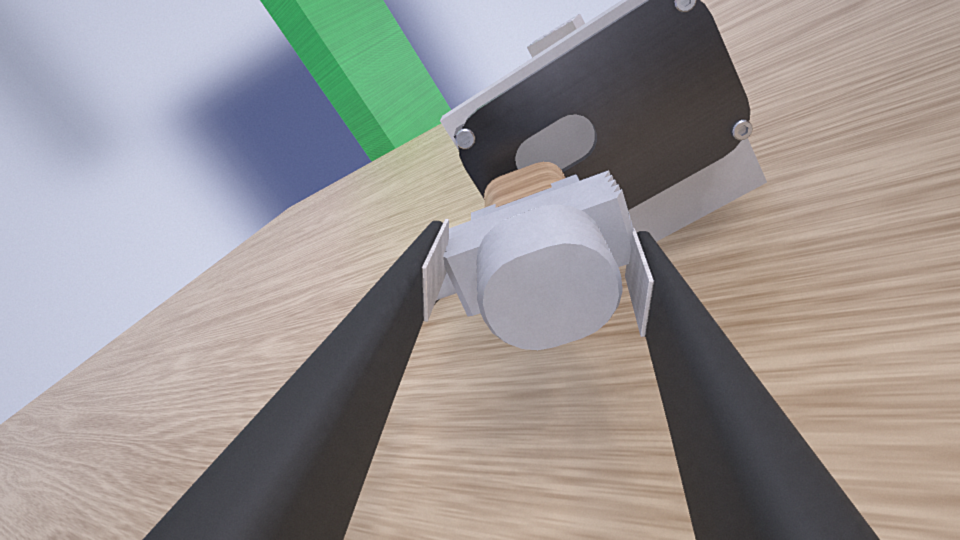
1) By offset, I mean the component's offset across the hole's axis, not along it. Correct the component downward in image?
No
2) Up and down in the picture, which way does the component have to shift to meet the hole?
Up
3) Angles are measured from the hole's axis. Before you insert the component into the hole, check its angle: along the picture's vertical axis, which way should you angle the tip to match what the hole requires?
Down
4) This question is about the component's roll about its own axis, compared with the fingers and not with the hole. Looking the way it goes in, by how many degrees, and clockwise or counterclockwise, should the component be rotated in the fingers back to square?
It should be rotated 21° clockwise back to square.
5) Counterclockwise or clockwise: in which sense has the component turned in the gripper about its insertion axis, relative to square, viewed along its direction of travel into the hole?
Counterclockwise
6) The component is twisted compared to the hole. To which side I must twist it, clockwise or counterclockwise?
Counterclockwise
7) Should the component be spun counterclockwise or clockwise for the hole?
Counterclockwise
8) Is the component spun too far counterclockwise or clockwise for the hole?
Clockwise
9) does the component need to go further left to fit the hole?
no
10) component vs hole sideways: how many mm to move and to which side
10.6 mm, right
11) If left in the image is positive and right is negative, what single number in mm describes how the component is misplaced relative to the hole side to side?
+10.6 mm
